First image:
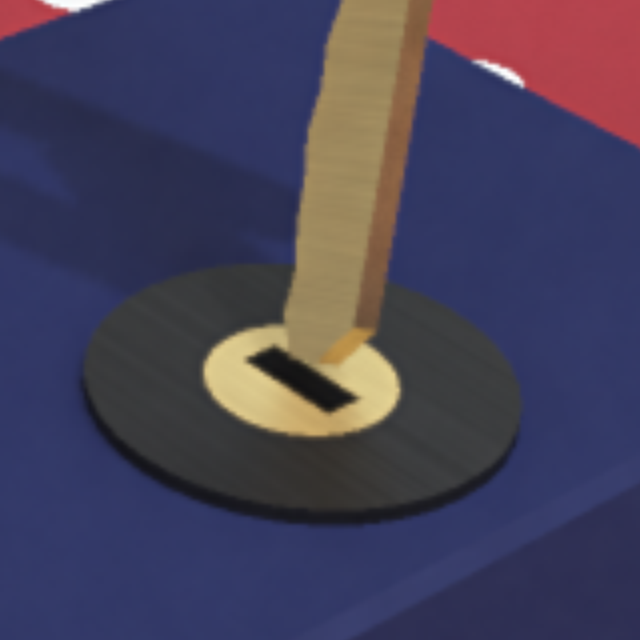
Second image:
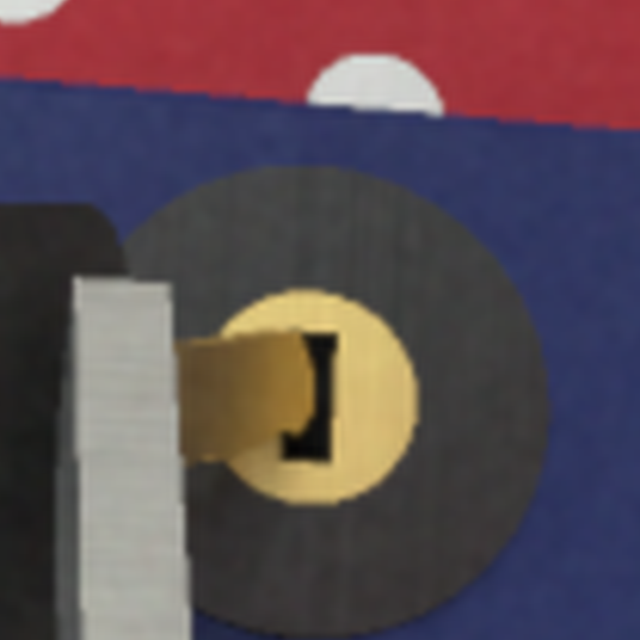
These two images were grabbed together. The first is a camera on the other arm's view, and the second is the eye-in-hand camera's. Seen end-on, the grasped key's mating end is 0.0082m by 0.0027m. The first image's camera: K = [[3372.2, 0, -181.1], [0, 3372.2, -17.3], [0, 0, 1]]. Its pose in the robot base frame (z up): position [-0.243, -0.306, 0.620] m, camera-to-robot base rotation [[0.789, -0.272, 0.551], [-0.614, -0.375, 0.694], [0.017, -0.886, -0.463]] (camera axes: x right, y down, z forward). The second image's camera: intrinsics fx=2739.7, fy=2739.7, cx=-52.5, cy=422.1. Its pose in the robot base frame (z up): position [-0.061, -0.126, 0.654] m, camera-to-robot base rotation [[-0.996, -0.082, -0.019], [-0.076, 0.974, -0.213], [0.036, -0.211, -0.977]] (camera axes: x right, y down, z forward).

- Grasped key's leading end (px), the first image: (314,361)
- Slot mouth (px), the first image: (301,379)
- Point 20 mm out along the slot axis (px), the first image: (325,143)
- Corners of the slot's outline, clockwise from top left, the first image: (242,360), (275,344), (361,399), (328,415)
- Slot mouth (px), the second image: (308,396)
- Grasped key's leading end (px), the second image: (293,391)
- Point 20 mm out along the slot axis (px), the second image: (365,321)
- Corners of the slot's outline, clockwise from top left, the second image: (286,329), (337,333), (331,464), (279,460)
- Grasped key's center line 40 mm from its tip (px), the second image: (49,442)
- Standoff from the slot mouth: 1 mm
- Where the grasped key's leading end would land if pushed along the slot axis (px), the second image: (290,395)
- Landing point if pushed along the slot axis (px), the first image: (313,374)

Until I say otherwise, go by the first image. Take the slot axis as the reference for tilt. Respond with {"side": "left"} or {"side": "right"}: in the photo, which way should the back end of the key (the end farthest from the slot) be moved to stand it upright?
{"side": "left"}

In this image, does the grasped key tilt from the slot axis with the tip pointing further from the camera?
No

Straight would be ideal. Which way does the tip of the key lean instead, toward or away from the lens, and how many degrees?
Toward the lens, 32°

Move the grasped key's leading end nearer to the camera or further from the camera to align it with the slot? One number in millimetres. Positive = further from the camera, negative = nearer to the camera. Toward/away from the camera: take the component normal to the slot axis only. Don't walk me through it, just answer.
-1

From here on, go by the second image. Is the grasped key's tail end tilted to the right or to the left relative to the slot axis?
Left

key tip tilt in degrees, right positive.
27
